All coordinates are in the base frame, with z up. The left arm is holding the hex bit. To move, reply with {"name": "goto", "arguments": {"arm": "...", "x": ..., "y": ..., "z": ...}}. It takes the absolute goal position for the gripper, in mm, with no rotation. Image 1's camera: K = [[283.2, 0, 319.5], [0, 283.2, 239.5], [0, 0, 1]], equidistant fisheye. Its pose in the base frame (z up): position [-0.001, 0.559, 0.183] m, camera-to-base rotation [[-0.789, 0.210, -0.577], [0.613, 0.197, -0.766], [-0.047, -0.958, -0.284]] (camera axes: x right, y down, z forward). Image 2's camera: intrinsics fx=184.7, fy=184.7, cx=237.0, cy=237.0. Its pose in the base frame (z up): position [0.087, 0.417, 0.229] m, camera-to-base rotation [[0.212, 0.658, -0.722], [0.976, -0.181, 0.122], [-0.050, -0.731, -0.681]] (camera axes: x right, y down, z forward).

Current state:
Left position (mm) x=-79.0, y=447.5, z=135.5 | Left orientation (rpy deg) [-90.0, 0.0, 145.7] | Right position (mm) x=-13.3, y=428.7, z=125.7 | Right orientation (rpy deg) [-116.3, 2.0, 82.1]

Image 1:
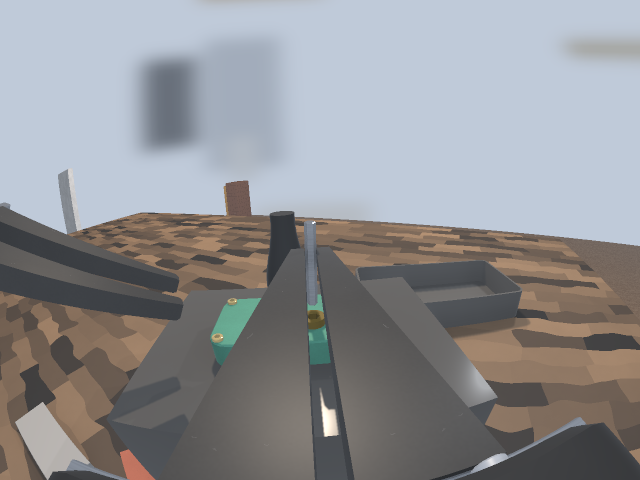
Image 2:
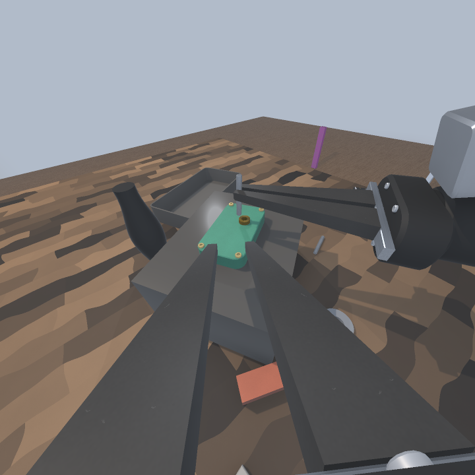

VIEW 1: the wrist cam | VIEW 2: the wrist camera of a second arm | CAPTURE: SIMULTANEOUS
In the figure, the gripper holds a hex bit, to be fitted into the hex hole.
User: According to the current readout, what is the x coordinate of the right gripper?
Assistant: -13.3
